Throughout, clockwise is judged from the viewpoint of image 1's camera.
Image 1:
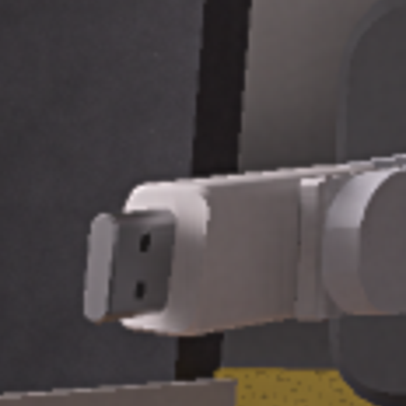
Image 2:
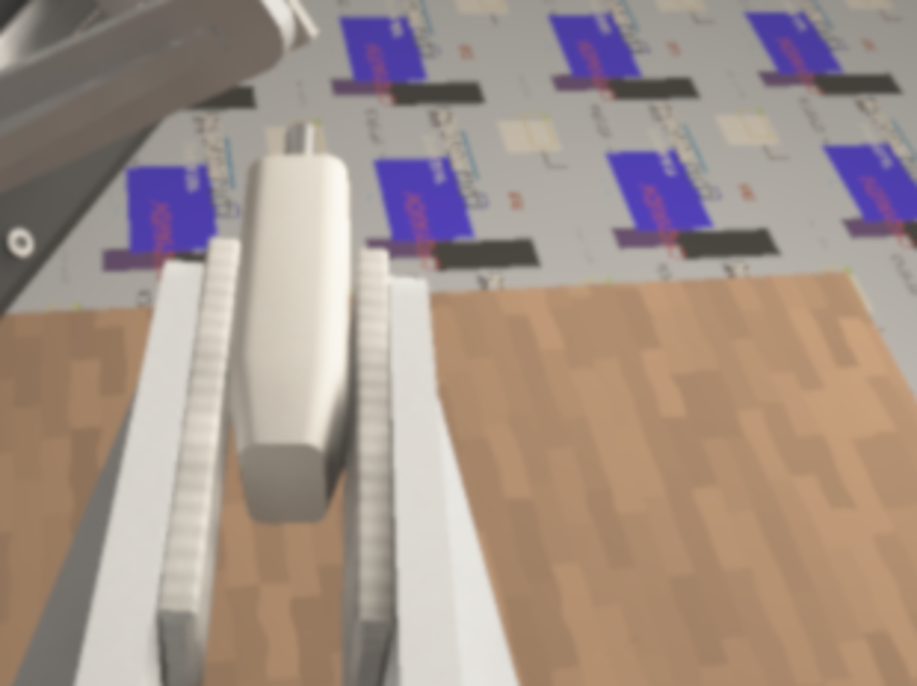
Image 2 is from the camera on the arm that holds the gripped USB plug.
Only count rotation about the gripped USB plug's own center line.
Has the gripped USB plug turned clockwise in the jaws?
Yes
